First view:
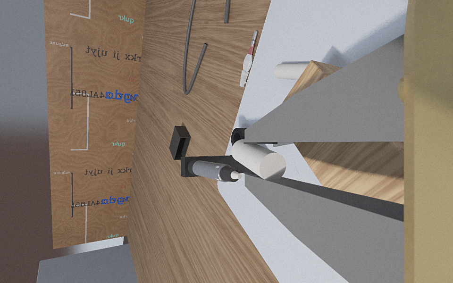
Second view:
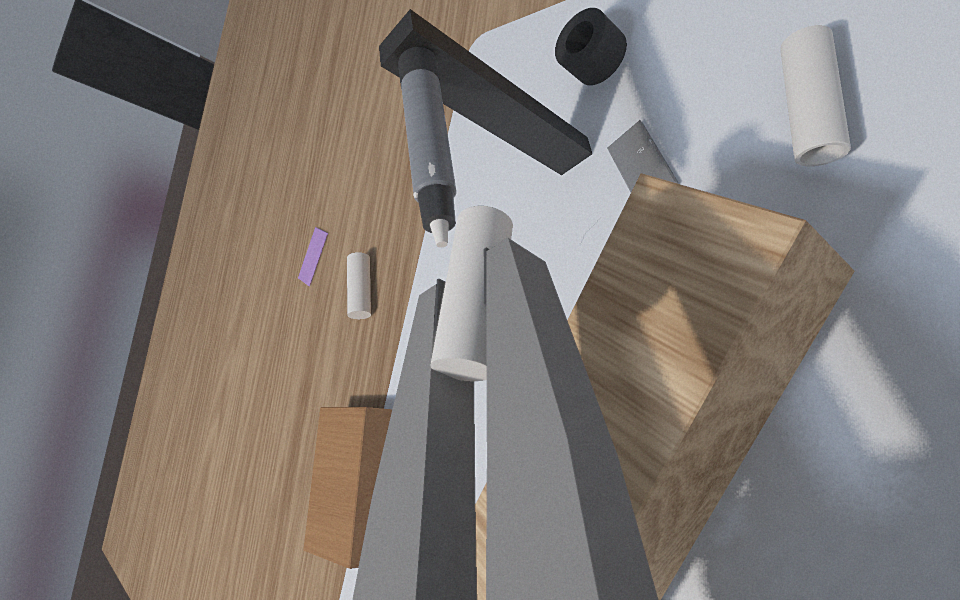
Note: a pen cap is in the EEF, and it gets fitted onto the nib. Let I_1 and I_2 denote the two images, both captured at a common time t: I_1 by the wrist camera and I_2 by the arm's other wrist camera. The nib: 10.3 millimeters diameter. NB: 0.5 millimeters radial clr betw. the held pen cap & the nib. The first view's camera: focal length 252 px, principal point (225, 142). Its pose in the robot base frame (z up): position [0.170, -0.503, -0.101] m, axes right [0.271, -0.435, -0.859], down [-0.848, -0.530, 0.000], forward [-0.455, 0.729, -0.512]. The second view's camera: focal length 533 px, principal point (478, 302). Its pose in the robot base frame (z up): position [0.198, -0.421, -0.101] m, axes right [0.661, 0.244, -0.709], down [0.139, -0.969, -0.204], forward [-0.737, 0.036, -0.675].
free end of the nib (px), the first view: (239, 176)
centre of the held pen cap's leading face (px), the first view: (242, 150)
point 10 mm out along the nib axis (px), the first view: (249, 178)
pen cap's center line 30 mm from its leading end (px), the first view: (263, 162)
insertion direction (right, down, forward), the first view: [-0.51, 0.00, 0.86]
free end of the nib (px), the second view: (442, 244)
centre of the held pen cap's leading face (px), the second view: (485, 222)
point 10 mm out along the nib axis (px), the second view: (446, 276)
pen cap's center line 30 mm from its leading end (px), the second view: (468, 330)
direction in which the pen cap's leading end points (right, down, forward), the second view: [0.13, -0.88, 0.45]
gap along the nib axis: 2.0 mm
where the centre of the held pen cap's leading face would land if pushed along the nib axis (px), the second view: (484, 215)
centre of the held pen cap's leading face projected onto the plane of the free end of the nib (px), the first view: (240, 150)
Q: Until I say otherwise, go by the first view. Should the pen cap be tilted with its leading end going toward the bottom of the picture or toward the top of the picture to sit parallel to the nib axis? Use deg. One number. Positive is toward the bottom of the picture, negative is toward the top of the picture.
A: 11
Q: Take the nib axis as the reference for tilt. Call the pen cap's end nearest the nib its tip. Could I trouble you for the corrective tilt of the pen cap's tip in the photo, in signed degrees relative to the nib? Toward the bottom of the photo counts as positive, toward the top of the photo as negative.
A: +11°
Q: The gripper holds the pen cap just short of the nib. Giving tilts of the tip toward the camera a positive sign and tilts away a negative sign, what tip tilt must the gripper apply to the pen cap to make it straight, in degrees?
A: +11°
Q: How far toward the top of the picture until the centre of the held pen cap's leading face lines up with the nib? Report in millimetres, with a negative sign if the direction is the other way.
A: -16.0
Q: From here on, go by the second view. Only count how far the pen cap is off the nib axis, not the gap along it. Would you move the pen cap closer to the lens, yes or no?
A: No
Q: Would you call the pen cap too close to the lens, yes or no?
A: Yes
